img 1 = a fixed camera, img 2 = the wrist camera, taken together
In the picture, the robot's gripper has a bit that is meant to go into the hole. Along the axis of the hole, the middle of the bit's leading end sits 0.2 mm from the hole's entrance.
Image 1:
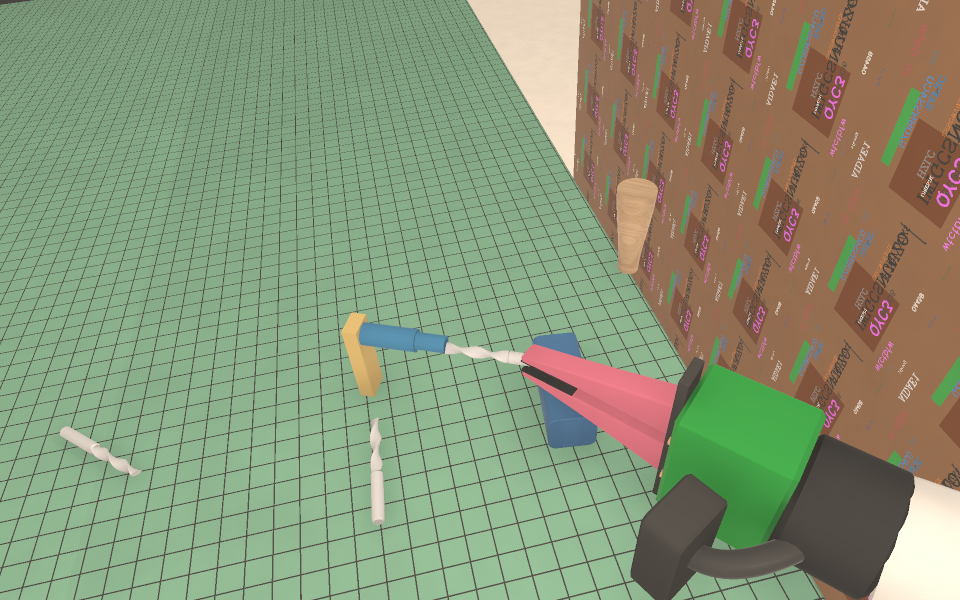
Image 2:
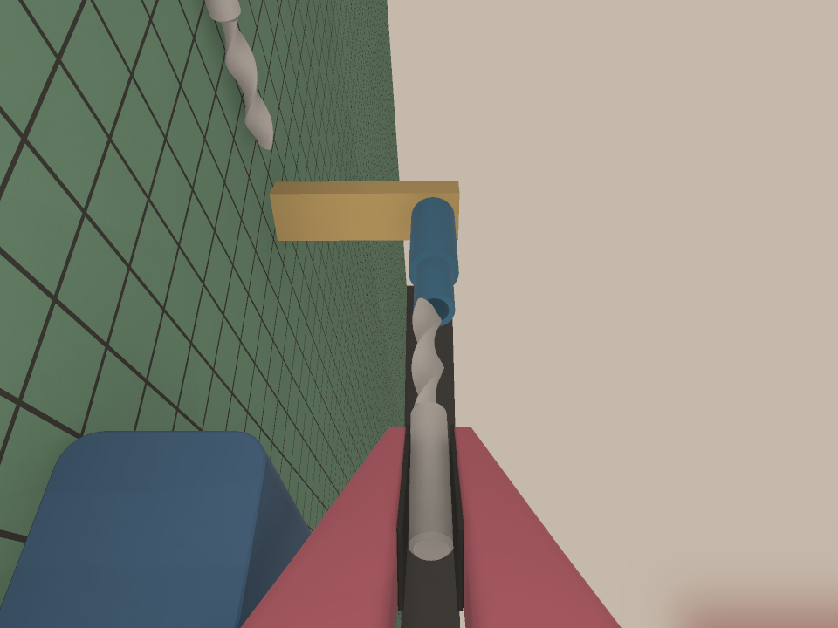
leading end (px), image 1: (446, 347)
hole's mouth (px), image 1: (446, 344)
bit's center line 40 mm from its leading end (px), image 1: (503, 356)
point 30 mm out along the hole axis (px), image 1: (488, 350)
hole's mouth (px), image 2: (434, 310)
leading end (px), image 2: (426, 308)
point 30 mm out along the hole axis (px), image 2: (435, 379)
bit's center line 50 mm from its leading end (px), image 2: (429, 432)
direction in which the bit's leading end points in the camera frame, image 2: [-0.01, -0.57, 0.82]
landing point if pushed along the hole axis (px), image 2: (426, 307)
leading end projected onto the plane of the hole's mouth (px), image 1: (446, 347)
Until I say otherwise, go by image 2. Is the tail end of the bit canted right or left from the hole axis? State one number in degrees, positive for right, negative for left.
1
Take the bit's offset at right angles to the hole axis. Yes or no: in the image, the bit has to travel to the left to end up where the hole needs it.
No
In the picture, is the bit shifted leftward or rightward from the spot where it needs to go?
It's shifted leftward.
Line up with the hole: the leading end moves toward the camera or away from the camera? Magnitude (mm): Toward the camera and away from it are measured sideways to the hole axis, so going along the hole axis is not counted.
away, 1 mm
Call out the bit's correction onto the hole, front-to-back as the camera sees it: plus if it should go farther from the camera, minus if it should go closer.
+1 mm
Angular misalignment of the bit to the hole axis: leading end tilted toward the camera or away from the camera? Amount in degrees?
away, 1 degree
